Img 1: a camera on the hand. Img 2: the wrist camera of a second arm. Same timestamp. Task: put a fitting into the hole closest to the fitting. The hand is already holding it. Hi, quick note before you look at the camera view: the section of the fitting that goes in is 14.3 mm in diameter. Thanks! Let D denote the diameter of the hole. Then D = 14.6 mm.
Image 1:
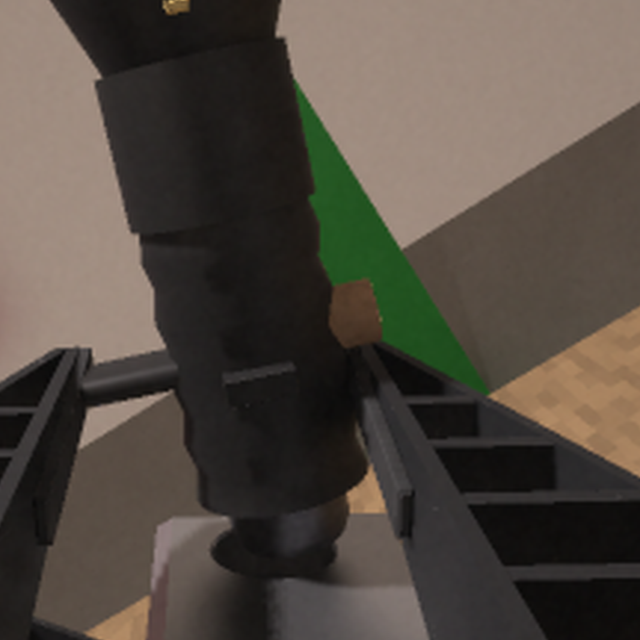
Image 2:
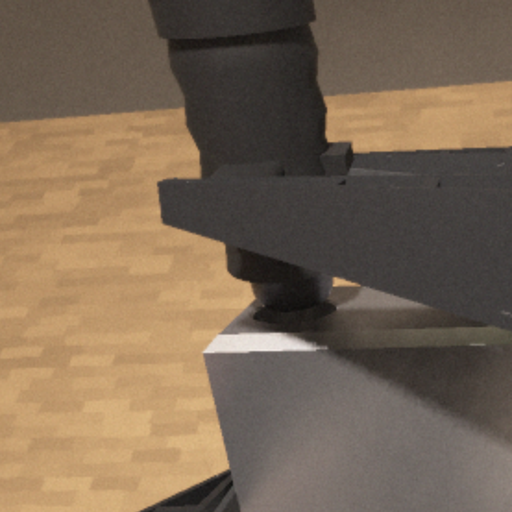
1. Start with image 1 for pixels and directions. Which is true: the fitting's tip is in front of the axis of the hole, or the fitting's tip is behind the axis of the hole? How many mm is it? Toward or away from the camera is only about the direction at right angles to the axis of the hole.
Behind, 0.3 mm
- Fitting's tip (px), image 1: (293, 532)
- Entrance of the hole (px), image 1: (273, 548)
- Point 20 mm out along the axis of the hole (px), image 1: (271, 389)
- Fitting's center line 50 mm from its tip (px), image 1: (202, 121)
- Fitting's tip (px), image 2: (295, 295)
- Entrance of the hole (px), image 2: (294, 309)
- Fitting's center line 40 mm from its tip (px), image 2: (238, 25)
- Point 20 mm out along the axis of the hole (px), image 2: (276, 187)
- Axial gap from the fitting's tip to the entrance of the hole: 1.9 mm
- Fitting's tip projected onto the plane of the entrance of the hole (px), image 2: (297, 305)
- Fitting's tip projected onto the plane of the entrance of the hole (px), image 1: (294, 547)

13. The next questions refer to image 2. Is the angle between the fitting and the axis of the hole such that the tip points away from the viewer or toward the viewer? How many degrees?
Away, 10°

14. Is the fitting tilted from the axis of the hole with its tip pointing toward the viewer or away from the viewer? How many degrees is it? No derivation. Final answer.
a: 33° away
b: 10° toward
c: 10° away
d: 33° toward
c
